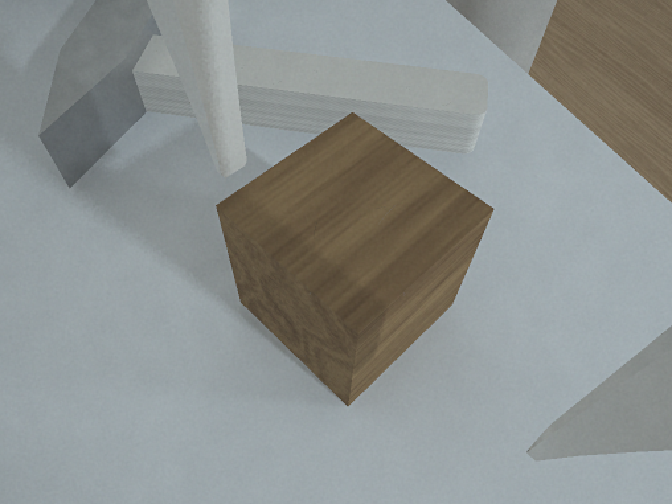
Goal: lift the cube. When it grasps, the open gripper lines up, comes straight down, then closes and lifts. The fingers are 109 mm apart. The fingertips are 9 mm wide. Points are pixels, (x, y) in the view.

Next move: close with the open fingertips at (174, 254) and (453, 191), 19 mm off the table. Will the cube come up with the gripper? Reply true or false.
false
